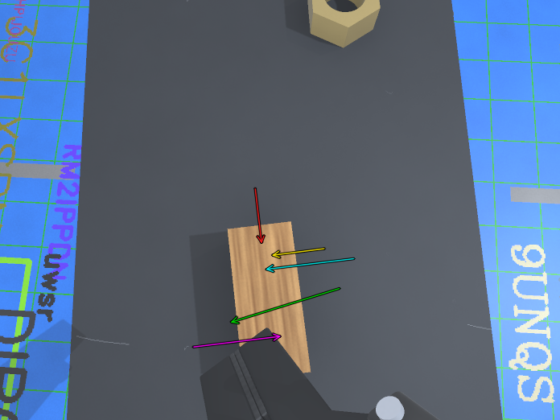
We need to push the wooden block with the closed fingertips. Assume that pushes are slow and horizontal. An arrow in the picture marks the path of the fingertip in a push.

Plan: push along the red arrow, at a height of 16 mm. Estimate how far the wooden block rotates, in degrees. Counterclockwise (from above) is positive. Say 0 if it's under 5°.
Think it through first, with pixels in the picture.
The push goes from [255, 188] to [261, 242].
In the picture, it goes mostly down.
The center of mass is at [268, 299].
The push's line passes through the center of mass.
Pushing down, through the center of mass, slides it with almost no turn.
Answer: 0
